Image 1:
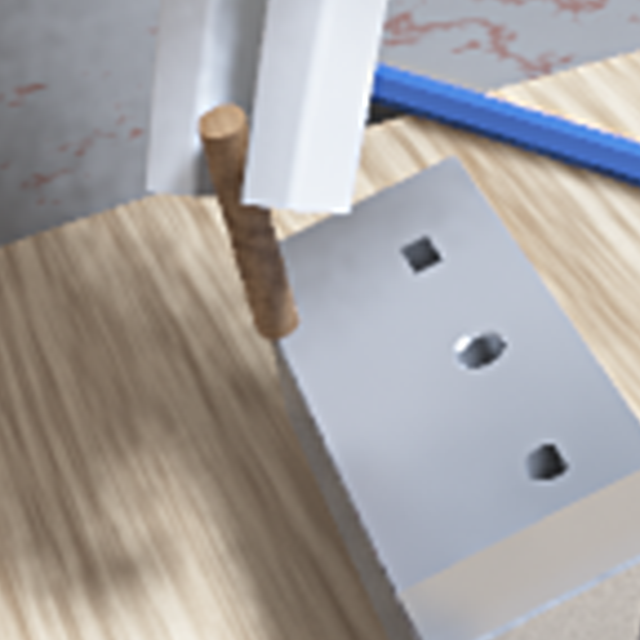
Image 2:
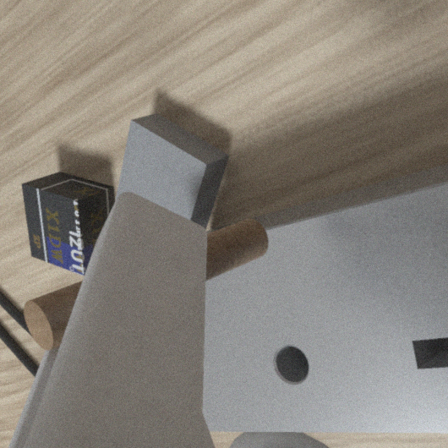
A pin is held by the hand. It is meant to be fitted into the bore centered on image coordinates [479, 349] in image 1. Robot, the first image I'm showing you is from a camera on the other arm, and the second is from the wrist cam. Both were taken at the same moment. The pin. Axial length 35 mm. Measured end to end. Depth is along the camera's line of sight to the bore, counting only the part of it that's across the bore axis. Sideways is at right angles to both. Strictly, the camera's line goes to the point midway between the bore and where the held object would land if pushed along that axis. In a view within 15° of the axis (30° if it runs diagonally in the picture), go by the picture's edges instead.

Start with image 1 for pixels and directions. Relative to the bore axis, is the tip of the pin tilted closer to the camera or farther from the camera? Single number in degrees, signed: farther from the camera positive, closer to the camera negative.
11
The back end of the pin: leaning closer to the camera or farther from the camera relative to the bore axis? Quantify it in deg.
closer, 11°
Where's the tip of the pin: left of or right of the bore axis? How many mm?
left, 22.4 mm
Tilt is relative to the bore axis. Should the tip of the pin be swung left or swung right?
It should be swung right.
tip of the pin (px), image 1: (277, 323)
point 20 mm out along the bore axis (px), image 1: (431, 233)
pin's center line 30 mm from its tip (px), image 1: (229, 151)
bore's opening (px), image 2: (290, 364)
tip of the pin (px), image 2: (253, 238)
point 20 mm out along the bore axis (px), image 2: (221, 401)
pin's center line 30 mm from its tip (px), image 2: (76, 310)
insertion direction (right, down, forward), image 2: [0.60, -0.22, 0.77]
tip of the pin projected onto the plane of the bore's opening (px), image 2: (299, 229)
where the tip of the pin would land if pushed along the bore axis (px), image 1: (314, 396)
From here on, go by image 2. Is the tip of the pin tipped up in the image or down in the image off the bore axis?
up
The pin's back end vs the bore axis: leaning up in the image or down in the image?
down
